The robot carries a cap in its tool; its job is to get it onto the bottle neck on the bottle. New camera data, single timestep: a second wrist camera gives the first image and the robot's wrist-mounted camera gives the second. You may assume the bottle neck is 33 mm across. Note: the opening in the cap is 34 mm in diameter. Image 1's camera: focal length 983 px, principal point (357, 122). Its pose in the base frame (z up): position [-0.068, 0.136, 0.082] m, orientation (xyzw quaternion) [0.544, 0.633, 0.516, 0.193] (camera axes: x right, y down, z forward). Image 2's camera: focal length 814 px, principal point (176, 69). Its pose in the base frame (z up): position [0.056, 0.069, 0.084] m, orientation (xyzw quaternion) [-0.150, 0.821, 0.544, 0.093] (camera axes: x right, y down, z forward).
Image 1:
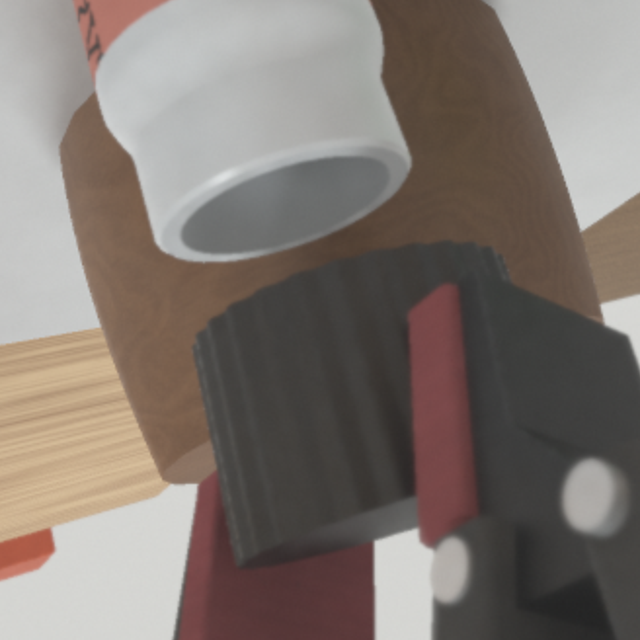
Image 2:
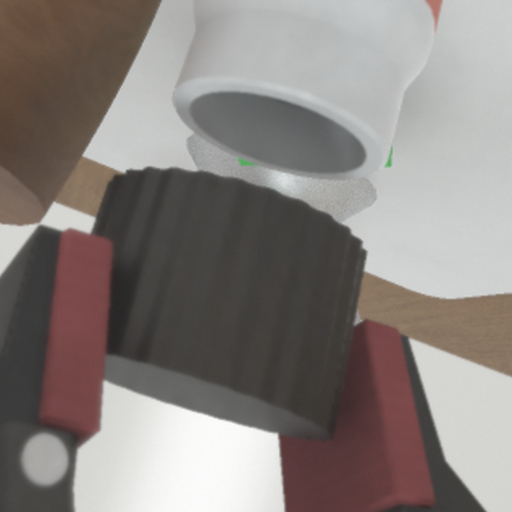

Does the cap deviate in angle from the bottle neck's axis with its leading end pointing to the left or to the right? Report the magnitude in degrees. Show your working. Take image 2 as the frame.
Leading end at (233, 225)
20 mm back along its center line: (197, 363)
If it were straight, that would be at (191, 362)
The difference has a component of 5.6 px to the right
At about 7.39 px/mm, that's 5.6 / 7.39 = 0.8 mm
Its back end leans asin(0.8 / 20) = 2° that way, so its leading end points to the left
Final answer: 2 degrees left
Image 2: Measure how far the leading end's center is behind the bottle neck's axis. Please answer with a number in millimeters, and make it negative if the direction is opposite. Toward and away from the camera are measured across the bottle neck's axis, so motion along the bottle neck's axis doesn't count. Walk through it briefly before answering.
Image 2: leading end at (233, 225), bottle neck at (275, 135)
Image 1: leading end at (351, 310), bottle neck at (287, 208)
Let g be the gap along the axis, d the offset away from image 2's camera, and s the offset to the right in image 2
s ≈ -2.1 mm
In image 2 it looks 14.5 mm out along the axis: 0.93 g + 0.36 d = 14.5
In image 1 it looks 3.5 mm across the axis (right is positive): 0.97 d + 0.24 s = 3.5
Solving: g = 14.0 mm, d = 4.1 mm
Final answer: 4.1
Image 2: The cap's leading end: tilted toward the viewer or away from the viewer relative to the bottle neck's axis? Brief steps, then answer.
If it were straight, the cap would be seen about 76° from end-on
It's seen about 73° from end-on
Its back end leans 76 - 73 = 3° toward the viewer, so its leading end points away from the viewer
Final answer: away
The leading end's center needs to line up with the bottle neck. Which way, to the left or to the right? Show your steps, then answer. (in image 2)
Leading end at (233, 225), bottle neck at (275, 135)
Gap along the axis ≈ 13.9 mm
Pushed straight on, it lands at (259, 140)
Its miss has a component of 14.0 px to the left
Scale that way ≈ 6.68 px/mm
Offset = 14.0 / 6.68 = 2.1 mm
Final answer: right
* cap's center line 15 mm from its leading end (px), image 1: (386, 433)
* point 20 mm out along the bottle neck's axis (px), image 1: (337, 363)
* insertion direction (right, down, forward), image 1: [-0.32, -0.86, 0.39]
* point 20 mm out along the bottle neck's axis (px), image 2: (237, 264)
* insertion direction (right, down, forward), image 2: [0.32, -0.86, 0.39]
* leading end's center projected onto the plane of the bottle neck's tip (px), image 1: (316, 207)
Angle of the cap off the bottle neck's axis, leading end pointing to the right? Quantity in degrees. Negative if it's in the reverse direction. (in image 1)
3
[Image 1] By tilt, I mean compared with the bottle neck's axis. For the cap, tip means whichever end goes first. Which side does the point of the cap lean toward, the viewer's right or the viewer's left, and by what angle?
The viewer's right, 3°
